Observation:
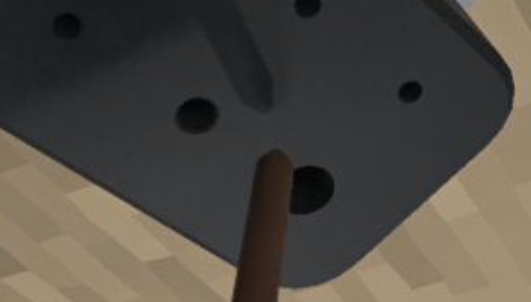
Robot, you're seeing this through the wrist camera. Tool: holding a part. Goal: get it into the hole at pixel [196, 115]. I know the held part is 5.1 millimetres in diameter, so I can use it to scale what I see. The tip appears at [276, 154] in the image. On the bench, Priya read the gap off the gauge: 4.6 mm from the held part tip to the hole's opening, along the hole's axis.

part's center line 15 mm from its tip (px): [266, 224]
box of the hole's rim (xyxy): [177, 99, 216, 132]
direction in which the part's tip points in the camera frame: [0.02, -0.50, 0.87]
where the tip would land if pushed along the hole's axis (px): [270, 136]

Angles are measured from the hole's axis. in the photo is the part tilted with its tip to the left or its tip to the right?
right

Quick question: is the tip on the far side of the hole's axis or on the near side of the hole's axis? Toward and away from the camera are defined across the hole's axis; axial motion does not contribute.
far side

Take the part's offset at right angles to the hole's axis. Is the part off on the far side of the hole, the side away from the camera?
Yes
